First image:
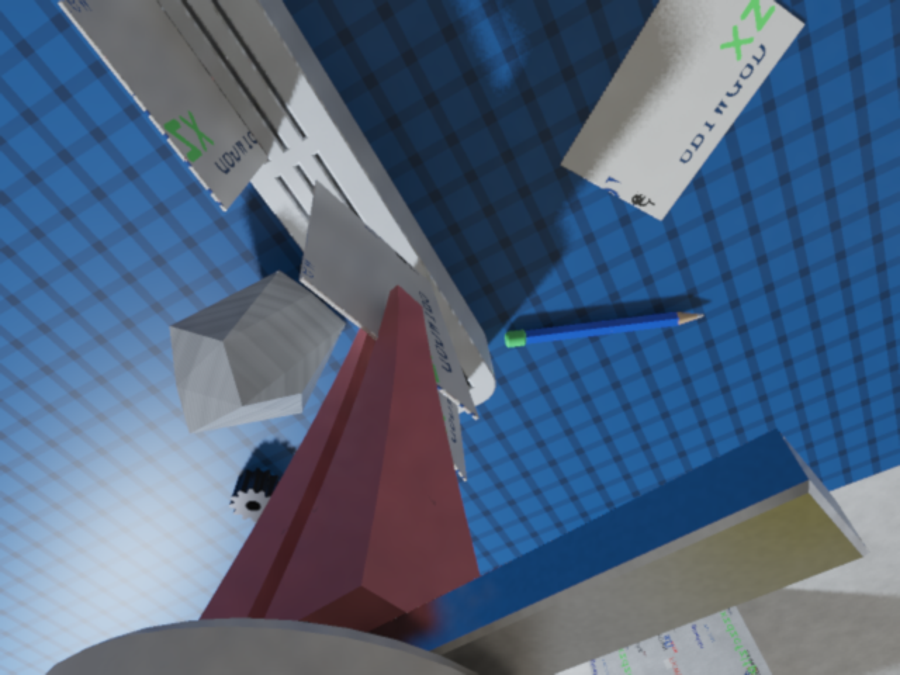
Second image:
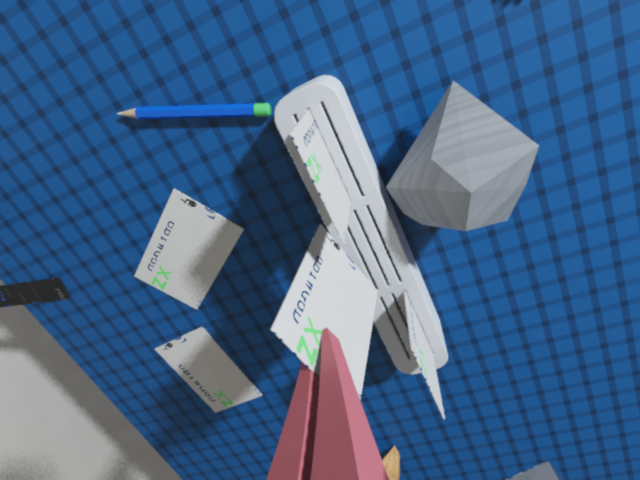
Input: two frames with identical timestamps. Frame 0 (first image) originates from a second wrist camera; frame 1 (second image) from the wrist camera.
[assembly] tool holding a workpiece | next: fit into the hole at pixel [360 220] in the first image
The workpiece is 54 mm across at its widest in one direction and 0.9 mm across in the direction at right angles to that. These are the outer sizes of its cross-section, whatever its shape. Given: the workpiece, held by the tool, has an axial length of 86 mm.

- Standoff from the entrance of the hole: 9.2 mm

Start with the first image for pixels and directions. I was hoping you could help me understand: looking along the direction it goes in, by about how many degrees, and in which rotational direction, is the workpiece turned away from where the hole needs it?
14.5° counterclockwise

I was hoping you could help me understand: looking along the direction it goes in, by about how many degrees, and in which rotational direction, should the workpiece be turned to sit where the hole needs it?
14.5° clockwise
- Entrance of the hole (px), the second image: (360, 254)

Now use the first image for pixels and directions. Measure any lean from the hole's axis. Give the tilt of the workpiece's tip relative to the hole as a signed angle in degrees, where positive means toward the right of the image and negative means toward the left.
-5.2°

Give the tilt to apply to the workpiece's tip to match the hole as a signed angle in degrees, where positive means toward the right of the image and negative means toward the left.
+5.2°
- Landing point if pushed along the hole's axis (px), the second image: (350, 250)
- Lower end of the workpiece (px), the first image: (376, 234)

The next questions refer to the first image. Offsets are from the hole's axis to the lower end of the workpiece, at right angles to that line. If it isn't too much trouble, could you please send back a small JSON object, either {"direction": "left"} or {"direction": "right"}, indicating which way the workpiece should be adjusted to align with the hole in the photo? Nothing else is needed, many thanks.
{"direction": "left"}

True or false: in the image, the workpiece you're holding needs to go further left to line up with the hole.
True
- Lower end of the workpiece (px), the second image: (349, 258)
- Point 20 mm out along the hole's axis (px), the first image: (356, 241)

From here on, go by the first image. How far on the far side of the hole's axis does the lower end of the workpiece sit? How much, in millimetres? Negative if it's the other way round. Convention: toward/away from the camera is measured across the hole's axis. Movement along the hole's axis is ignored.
0.4

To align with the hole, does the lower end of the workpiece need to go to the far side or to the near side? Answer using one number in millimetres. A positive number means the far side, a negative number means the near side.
-0.4
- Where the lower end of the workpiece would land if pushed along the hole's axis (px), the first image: (377, 225)
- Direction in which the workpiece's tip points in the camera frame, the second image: [0.22, -0.50, 0.84]
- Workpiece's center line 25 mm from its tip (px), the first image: (380, 259)

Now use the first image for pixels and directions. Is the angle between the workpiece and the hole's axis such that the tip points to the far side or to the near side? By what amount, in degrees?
4.5° to the far side

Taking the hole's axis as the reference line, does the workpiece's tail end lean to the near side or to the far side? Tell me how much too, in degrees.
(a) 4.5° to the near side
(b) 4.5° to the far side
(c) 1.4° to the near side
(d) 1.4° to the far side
a
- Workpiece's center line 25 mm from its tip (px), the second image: (342, 284)
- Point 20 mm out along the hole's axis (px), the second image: (359, 272)
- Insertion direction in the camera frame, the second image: [0.11, -0.46, 0.88]
